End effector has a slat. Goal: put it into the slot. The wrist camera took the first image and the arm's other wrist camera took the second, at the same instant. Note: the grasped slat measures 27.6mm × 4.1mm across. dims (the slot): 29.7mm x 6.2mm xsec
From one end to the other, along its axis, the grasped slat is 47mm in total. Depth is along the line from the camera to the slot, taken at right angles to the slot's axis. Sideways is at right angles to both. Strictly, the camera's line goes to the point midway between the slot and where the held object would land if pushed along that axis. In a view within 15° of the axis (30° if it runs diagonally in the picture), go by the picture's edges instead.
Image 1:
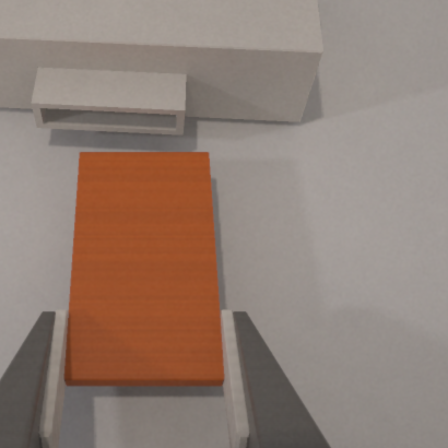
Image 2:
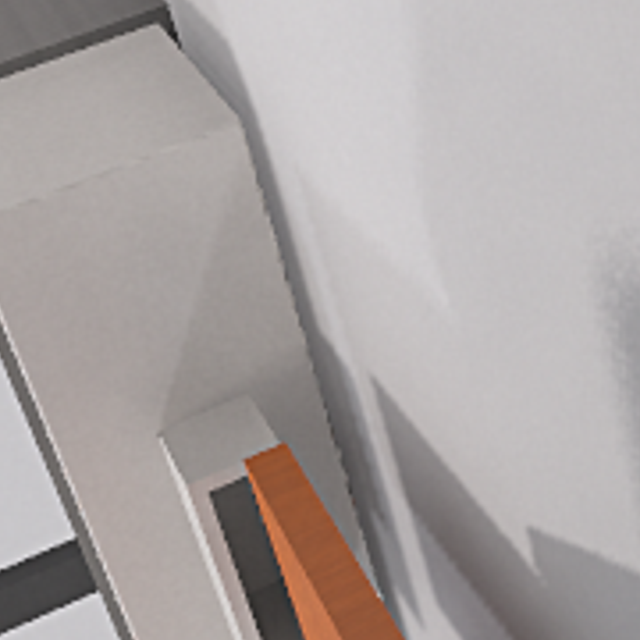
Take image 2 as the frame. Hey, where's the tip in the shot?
(303, 567)
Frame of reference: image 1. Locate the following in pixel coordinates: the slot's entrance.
(108, 119)
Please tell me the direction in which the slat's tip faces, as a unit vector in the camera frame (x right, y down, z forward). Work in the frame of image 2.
[-0.37, -0.40, 0.84]
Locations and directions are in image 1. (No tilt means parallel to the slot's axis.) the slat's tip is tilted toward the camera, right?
no
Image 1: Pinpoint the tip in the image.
(144, 156)
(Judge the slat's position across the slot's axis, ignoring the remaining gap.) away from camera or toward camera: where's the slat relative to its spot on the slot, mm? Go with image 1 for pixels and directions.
away from camera, 1.6 mm
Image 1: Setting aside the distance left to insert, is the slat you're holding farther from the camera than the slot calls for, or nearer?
Farther
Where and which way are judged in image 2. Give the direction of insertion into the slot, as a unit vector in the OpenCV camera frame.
[-0.41, -0.44, 0.80]
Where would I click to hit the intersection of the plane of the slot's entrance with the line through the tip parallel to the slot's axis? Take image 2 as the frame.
(276, 521)
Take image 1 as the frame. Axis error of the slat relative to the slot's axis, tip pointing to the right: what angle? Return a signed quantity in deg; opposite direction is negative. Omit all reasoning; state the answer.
-3.3
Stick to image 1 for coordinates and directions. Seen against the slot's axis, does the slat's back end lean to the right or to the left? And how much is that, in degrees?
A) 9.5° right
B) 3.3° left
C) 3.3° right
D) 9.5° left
C
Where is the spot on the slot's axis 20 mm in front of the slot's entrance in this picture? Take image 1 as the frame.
(99, 200)
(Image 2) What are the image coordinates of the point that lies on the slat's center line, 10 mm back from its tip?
(337, 628)
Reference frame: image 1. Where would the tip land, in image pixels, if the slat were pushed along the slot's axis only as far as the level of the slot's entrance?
(146, 126)
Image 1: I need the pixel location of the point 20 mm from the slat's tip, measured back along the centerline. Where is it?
(144, 242)
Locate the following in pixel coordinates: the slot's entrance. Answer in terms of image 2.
(277, 592)
